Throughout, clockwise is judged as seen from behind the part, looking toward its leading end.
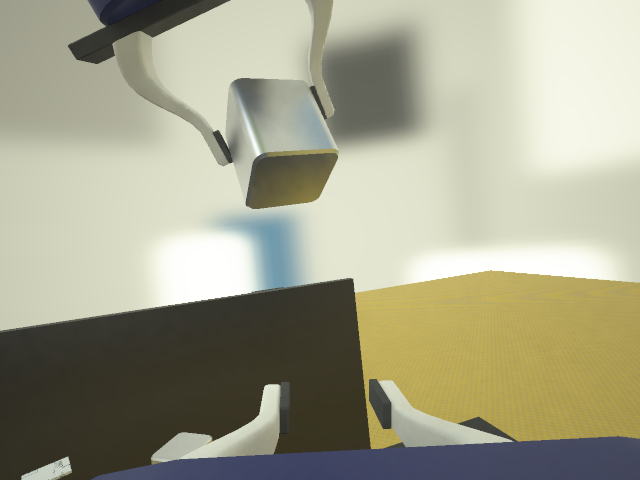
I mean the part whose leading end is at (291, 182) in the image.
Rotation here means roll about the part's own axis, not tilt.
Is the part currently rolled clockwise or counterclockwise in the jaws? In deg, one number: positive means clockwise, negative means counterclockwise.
-29.0
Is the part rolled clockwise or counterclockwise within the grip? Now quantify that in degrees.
counterclockwise, 29.0°
